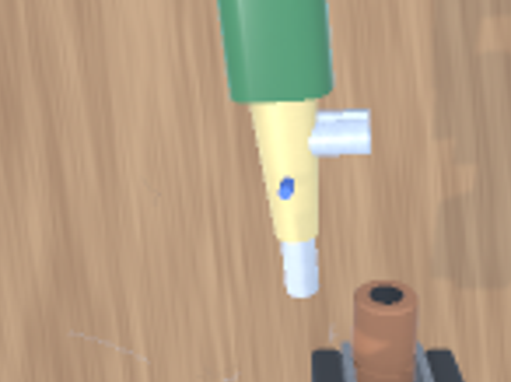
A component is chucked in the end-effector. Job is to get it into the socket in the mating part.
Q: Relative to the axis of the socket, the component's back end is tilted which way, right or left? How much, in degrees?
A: Left, 5.1°
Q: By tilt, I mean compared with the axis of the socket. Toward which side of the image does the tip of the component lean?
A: Right
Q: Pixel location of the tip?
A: [303, 288]
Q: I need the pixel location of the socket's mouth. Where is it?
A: [386, 294]
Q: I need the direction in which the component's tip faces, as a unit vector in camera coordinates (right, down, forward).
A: [0.10, 0.92, 0.39]
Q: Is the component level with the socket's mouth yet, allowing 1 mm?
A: Yes
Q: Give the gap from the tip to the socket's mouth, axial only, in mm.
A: 0.3 mm
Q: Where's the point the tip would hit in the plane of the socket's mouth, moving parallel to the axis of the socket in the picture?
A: [303, 291]
